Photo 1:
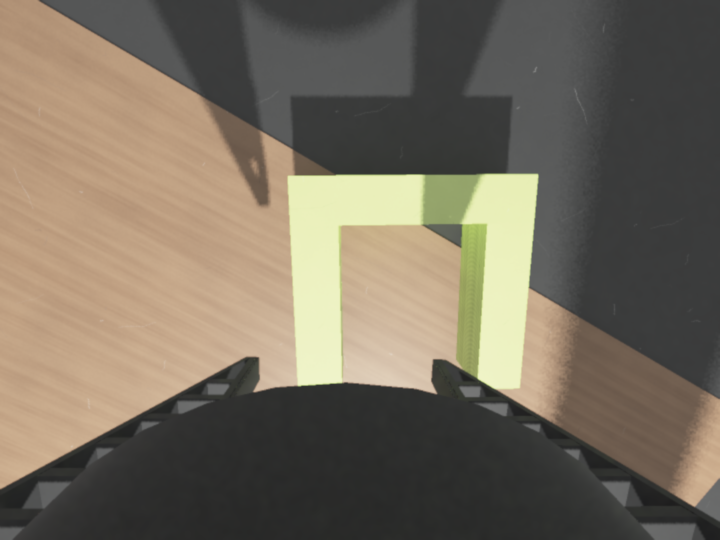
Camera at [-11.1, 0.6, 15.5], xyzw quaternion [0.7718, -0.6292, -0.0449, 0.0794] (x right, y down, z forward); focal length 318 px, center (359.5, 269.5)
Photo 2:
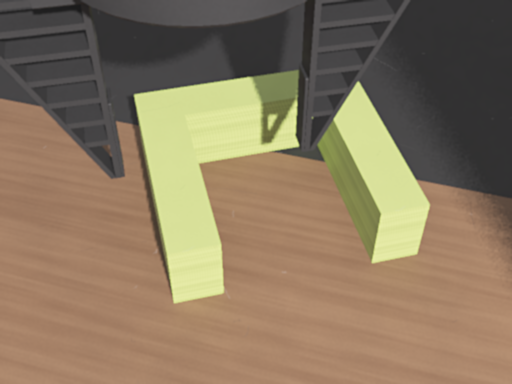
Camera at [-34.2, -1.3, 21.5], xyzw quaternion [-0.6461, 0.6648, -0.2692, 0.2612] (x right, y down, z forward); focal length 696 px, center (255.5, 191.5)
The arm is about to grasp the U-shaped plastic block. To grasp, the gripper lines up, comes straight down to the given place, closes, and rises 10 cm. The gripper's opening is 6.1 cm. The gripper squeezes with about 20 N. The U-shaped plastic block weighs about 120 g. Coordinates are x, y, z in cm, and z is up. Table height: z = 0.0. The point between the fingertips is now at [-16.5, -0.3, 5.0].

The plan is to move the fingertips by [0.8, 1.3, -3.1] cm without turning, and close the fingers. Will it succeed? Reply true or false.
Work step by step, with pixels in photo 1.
Open fingertips: [252, 313] and [389, 315]
Their height above the table: 1.8 cm
Way in: clear.
The fingers overlap it by 1.0 cm from their tips.
Width at the pads: 1.8 cm
Once gripped, the pads press on it head-on.
Weight: about 120 g
Center of mass: [406, 263], 4.5 cm horizontally from the middle of where it's gripped
The pads can hold that.
Answer: true
